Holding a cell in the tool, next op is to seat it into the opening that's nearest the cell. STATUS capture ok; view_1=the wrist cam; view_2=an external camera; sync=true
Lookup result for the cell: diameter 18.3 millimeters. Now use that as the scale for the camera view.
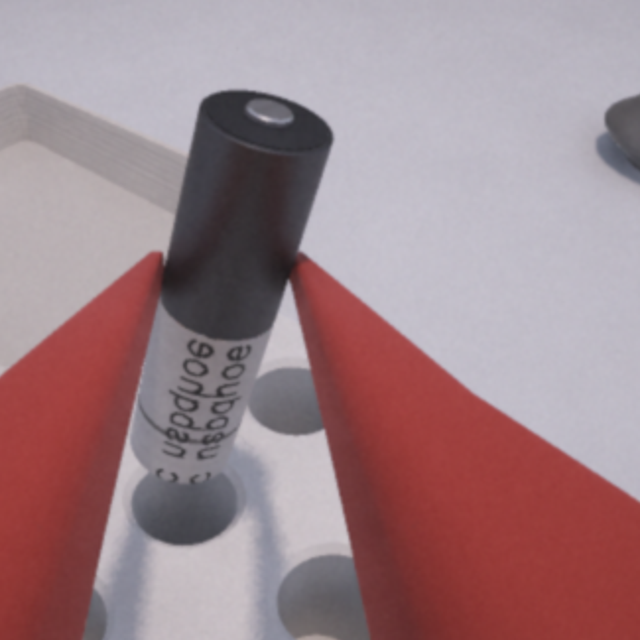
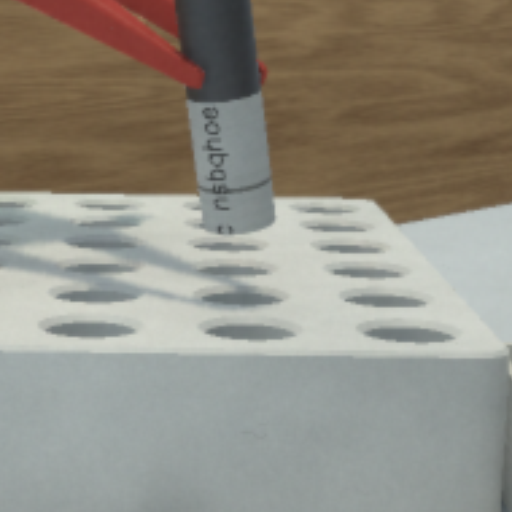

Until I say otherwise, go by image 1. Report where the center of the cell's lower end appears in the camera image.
[179, 444]
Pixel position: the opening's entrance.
[184, 496]
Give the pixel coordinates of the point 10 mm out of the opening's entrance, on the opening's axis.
[182, 465]
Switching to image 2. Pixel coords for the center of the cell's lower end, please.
[239, 223]
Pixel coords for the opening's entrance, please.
[241, 294]
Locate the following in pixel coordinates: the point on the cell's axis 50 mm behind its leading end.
[215, 28]
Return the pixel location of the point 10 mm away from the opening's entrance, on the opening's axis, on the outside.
[242, 255]
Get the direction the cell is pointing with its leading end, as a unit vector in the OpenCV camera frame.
[0.12, 0.94, 0.32]
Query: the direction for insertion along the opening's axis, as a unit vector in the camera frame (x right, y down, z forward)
[-0.02, 0.99, 0.17]
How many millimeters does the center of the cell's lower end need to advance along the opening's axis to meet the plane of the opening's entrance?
17.9 mm
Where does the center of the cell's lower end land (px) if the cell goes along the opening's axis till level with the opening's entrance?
[237, 293]
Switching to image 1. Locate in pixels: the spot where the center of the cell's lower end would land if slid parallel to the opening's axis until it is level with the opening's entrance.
[183, 502]
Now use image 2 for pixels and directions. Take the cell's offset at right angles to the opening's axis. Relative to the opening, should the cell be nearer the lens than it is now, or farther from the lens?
Nearer
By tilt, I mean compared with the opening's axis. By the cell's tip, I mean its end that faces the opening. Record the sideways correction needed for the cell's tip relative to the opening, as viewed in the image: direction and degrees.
Left, 8°
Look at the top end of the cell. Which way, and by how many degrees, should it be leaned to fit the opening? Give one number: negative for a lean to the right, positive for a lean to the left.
-8°
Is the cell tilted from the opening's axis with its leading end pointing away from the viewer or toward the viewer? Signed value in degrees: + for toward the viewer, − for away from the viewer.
-9
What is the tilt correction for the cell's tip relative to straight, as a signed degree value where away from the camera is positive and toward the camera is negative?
-9°
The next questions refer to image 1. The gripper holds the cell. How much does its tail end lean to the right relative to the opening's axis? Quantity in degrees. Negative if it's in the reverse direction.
+12
